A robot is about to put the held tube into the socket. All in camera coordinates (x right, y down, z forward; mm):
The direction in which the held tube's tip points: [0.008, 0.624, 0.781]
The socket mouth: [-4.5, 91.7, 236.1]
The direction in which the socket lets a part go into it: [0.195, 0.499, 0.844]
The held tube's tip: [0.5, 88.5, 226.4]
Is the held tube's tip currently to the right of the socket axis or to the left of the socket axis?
Right
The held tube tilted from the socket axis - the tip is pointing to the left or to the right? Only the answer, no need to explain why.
Left
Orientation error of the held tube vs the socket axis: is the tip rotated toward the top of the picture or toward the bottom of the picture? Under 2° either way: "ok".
Down
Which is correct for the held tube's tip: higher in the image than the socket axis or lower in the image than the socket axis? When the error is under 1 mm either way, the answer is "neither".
Lower
